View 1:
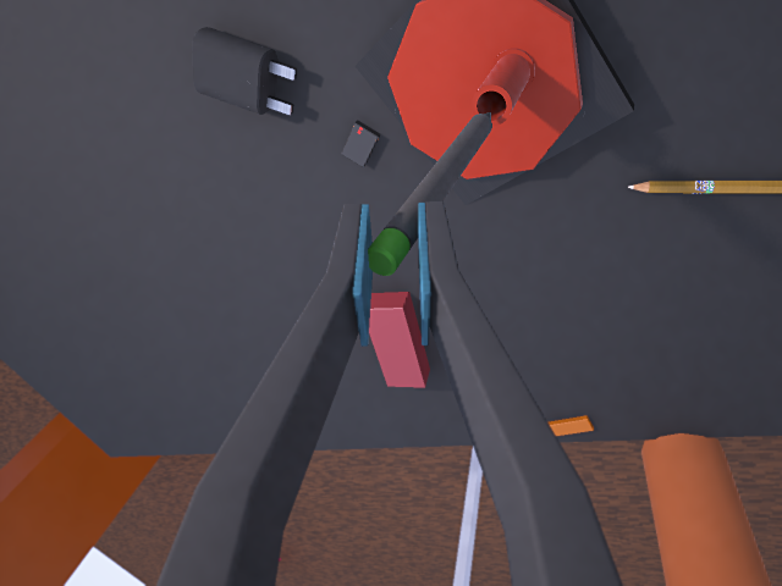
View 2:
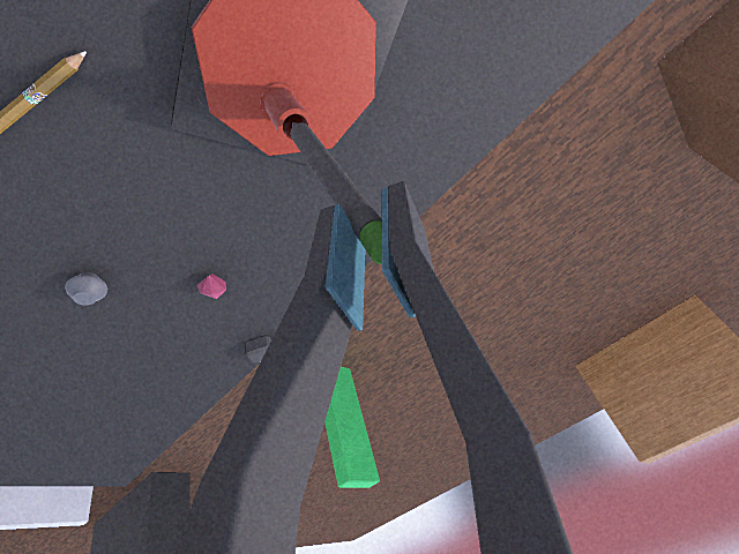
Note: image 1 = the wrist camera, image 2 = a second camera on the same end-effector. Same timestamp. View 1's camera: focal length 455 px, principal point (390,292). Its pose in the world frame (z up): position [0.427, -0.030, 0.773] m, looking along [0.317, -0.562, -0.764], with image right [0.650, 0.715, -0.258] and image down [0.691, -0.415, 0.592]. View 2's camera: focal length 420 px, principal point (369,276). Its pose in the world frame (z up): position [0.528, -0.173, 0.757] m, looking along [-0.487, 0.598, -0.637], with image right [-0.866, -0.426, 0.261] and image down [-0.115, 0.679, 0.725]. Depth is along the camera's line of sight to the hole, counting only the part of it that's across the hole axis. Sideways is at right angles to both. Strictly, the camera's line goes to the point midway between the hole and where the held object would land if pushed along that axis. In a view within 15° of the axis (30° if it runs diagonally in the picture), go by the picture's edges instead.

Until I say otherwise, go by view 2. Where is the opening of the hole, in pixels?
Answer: (295,127)

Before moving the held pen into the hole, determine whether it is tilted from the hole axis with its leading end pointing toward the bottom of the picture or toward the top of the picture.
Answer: up

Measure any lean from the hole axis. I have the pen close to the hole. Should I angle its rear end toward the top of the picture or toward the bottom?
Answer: Top

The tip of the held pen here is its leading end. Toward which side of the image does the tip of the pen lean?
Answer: Left

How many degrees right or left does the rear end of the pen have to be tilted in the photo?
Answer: 2° left.

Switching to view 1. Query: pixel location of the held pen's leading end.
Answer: (489,113)

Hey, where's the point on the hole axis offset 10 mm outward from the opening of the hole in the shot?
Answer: (485,115)

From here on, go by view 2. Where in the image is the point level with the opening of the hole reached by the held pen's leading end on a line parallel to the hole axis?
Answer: (293,122)

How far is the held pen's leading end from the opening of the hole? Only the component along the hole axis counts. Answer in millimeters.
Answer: 1.2 mm

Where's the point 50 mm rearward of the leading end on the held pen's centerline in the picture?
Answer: (321,162)

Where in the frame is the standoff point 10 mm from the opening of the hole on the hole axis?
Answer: (299,133)

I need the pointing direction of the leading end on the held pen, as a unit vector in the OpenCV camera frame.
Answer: [-0.37, -0.60, 0.71]

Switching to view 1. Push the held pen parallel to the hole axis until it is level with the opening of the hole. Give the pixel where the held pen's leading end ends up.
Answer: (490,112)

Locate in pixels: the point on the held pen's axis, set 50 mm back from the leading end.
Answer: (455,159)

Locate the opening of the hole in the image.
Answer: (491,106)

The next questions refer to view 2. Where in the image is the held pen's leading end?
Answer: (293,123)

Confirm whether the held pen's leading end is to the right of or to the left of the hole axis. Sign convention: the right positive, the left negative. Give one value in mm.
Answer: -1.1

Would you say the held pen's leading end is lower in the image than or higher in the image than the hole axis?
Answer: higher

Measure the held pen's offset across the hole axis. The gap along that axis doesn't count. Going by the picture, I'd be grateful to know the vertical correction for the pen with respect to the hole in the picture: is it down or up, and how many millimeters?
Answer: Down, 2.6 mm
